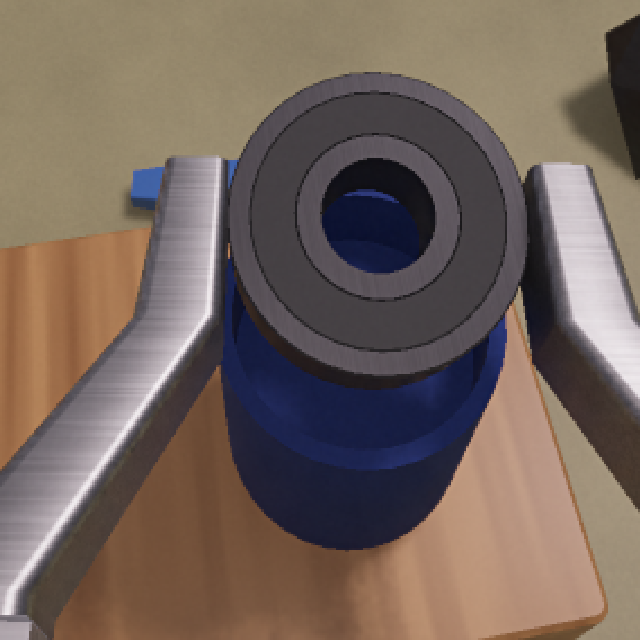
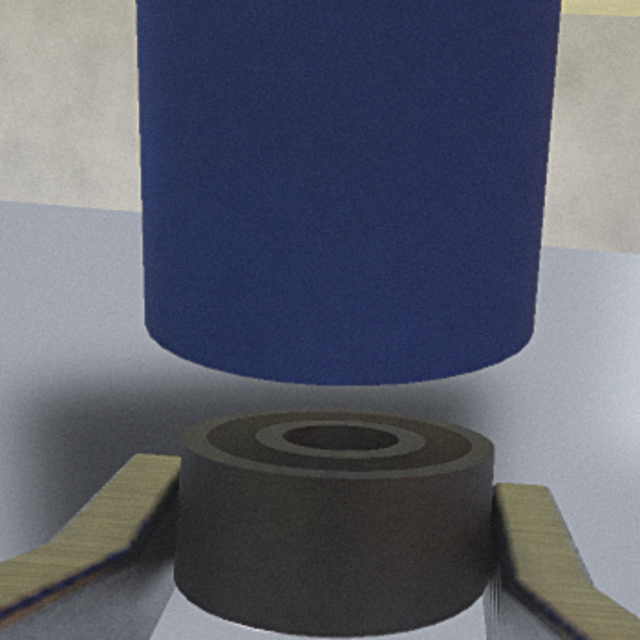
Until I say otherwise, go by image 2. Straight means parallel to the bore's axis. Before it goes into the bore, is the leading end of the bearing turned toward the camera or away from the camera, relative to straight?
away
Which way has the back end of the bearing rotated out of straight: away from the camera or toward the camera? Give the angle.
Toward the camera, 14°
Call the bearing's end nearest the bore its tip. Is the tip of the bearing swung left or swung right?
It's swung right.
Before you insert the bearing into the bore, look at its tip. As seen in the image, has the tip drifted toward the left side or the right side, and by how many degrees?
The right side, 2 degrees
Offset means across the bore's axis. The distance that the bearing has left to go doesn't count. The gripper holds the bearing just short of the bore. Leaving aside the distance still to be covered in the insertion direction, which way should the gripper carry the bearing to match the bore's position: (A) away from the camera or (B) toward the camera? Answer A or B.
B
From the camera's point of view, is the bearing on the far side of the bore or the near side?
The far side
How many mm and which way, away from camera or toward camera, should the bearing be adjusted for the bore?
3.0 mm toward the camera.
